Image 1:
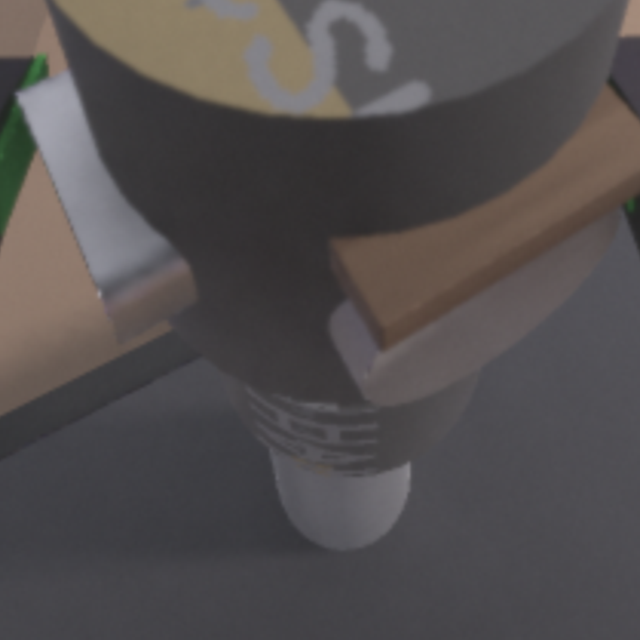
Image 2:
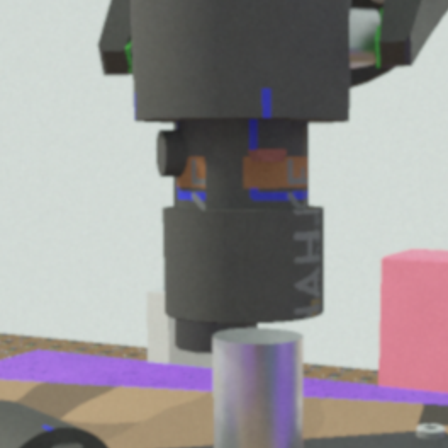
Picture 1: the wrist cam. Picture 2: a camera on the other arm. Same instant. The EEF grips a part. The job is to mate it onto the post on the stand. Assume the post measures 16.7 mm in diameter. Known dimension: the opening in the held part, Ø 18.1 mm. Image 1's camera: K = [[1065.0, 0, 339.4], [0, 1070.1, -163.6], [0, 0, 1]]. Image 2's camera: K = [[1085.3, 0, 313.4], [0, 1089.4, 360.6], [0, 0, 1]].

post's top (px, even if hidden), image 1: (335, 384)
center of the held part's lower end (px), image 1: (349, 327)
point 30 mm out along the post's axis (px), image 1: (324, 255)
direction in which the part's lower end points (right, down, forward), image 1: [0.02, 0.72, 0.69]
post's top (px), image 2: (258, 335)
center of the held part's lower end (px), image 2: (244, 312)
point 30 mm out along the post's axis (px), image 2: (258, 170)
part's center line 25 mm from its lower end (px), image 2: (243, 171)
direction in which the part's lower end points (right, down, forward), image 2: [0.00, 0.98, 0.18]
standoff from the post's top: 5 mm
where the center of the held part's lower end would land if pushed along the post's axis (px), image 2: (244, 339)
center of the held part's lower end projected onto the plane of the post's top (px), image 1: (350, 345)

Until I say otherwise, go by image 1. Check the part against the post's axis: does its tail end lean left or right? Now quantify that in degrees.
right, 1 deg

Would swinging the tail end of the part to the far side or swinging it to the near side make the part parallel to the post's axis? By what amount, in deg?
far side, 1 deg

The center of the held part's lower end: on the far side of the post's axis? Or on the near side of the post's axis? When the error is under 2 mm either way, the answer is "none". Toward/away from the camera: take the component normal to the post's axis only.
far side

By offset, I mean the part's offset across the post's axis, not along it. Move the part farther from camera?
No

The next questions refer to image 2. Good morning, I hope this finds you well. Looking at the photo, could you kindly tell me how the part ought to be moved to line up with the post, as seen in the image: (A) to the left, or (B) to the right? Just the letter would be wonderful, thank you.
B

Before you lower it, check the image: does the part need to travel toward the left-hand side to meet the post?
No
